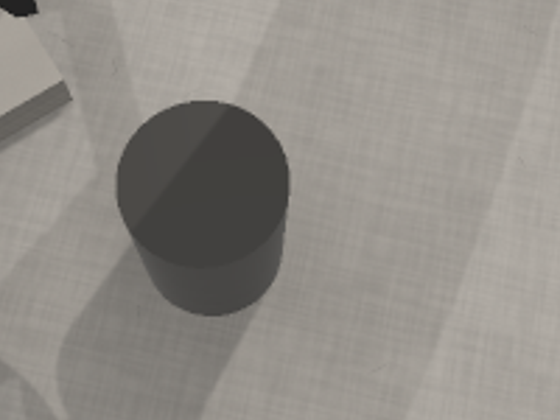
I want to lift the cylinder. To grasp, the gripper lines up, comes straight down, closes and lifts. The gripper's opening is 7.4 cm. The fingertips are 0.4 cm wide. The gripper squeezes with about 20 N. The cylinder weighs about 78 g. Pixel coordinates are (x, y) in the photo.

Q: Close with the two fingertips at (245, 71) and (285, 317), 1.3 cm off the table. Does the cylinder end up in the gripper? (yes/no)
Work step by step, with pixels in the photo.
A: Way in: clear.
The fingers overlap it by 5.3 cm from their tips.
They meet a corner or a slope.
That's too steep for friction to hold.
Answer: no
